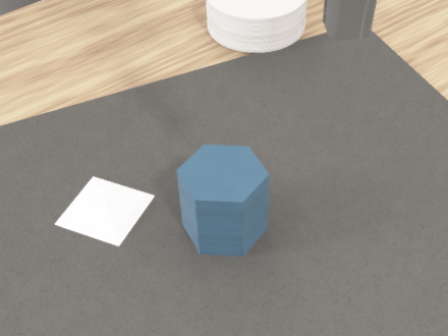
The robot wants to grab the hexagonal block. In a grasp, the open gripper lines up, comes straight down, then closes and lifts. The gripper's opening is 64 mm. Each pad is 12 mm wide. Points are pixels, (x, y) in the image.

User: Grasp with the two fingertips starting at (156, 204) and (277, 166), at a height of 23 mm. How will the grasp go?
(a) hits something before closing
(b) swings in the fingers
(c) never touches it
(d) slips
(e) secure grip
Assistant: e
